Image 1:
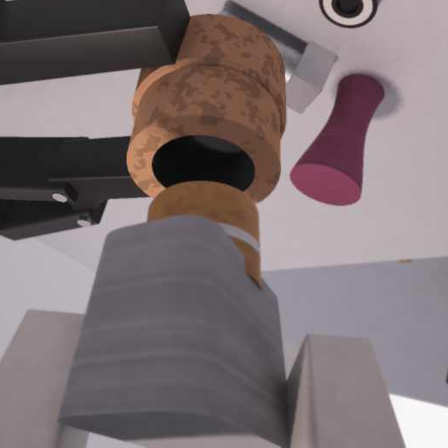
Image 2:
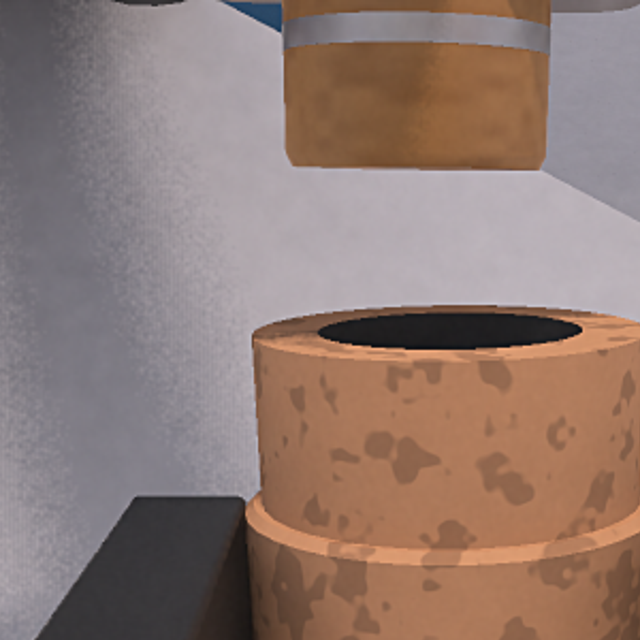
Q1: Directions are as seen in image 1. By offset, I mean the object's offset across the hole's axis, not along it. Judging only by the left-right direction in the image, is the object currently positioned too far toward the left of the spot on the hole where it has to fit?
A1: No
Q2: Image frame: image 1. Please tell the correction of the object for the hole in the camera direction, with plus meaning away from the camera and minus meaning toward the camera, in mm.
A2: +3 mm
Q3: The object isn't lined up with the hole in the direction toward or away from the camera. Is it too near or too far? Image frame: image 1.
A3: Too near
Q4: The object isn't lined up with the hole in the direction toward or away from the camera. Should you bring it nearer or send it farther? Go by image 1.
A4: Farther
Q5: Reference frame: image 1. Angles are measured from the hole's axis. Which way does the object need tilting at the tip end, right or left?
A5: Right
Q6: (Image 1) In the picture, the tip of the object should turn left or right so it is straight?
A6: right
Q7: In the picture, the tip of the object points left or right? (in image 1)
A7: left
